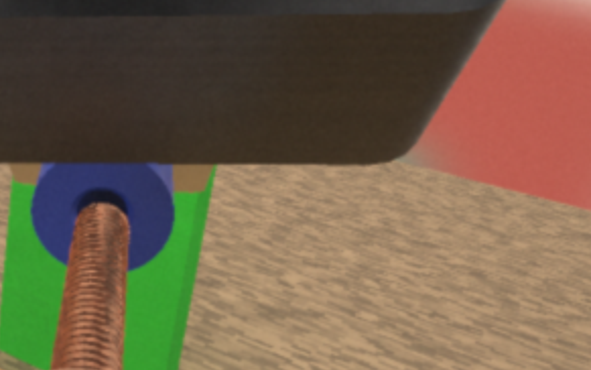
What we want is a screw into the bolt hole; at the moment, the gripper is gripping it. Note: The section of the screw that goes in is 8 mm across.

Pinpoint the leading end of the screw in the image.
(101, 226)
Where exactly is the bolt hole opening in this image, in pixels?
(102, 215)
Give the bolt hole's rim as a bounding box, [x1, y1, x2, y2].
[76, 192, 128, 237]
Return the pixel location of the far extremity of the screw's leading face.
(99, 248)
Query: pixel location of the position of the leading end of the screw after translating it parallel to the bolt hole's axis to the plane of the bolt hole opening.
(107, 174)
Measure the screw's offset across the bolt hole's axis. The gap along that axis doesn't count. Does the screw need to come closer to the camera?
No.
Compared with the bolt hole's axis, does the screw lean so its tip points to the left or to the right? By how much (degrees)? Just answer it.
0°
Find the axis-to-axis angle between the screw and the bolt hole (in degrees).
0°
